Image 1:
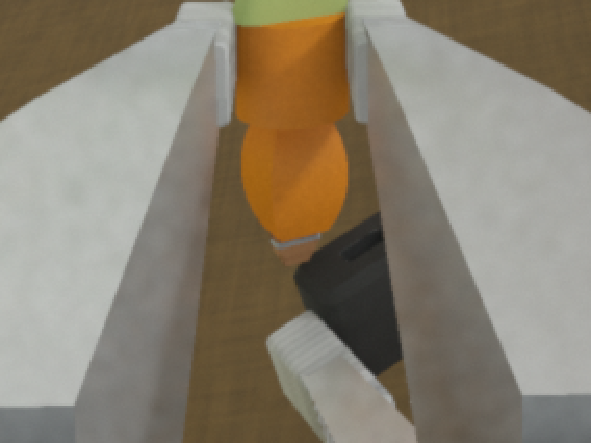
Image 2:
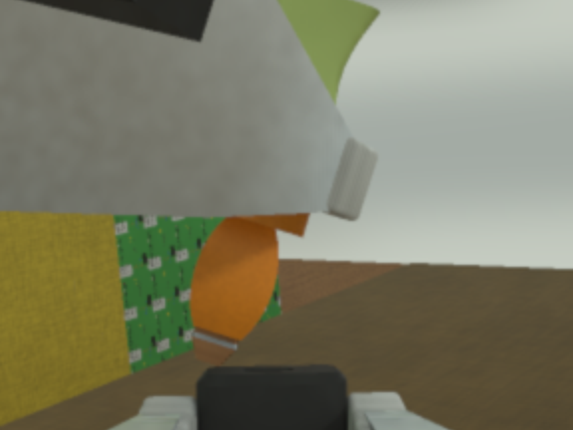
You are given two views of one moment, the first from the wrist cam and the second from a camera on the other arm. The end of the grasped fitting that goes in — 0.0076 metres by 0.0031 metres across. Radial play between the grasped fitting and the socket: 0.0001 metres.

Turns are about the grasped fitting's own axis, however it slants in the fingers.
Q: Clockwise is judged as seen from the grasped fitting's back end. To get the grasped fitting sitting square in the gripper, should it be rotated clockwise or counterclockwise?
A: clockwise

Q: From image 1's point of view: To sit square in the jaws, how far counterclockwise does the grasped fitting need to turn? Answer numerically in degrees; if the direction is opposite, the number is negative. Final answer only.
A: -27

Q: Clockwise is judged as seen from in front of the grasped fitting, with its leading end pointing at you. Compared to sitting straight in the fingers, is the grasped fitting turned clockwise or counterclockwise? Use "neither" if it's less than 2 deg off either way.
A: clockwise

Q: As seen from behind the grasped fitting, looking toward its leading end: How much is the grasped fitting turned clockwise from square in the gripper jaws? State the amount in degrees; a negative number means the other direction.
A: -27
